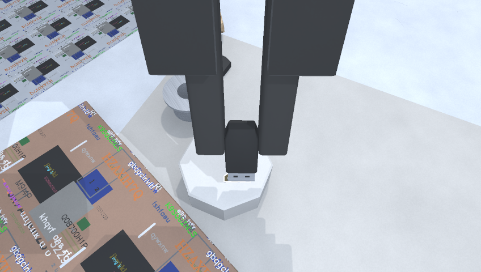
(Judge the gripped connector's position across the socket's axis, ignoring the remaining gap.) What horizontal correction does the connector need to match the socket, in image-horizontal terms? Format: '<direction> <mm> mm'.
left 2 mm

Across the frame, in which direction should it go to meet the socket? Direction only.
left

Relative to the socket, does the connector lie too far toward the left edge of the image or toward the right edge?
It lies too far toward the right edge.

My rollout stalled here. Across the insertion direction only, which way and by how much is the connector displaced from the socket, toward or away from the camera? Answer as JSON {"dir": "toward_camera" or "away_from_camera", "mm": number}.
{"dir": "toward_camera", "mm": 5}

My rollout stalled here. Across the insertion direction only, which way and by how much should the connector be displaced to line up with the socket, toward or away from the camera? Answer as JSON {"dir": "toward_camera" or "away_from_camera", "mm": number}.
{"dir": "away_from_camera", "mm": 5}

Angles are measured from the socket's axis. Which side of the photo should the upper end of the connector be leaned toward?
The right.

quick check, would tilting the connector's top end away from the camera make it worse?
yes
